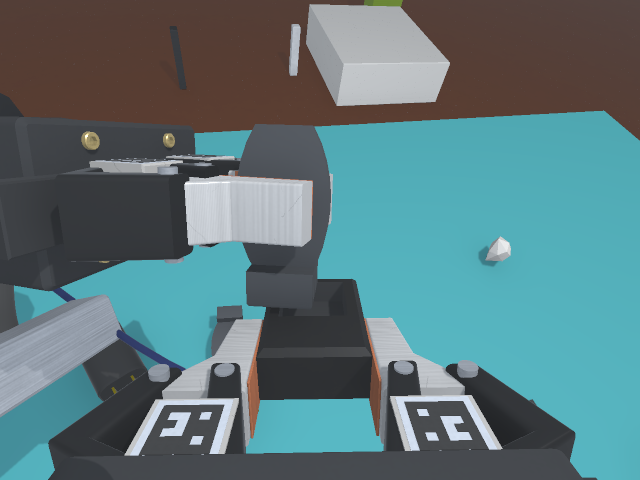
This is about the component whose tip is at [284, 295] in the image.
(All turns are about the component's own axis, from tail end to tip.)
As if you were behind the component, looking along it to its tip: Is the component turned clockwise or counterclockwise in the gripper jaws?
counterclockwise
